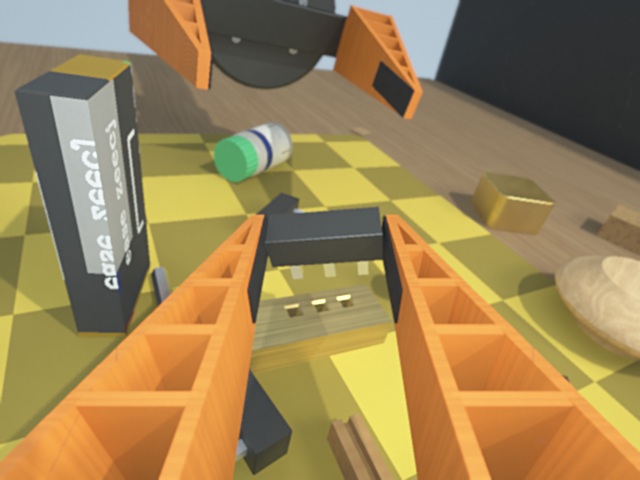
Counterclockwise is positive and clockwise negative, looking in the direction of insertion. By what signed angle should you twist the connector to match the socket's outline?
+23.1°
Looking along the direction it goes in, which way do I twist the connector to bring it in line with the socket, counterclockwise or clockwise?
Twist it 23.1° counterclockwise.
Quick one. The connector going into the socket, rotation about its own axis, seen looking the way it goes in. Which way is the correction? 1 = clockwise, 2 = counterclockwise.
2
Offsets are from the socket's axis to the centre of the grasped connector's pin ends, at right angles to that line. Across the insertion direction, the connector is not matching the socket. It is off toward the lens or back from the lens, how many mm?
Toward the lens, 6.6 mm.
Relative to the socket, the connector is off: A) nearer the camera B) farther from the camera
A
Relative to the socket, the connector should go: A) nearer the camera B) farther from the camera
B
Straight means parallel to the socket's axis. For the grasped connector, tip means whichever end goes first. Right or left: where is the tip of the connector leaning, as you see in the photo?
right
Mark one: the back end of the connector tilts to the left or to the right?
left
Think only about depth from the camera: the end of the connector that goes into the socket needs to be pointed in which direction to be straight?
Toward the camera
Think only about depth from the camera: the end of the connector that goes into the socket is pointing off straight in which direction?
Away from the camera
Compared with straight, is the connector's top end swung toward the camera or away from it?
The top end is swung toward the camera.
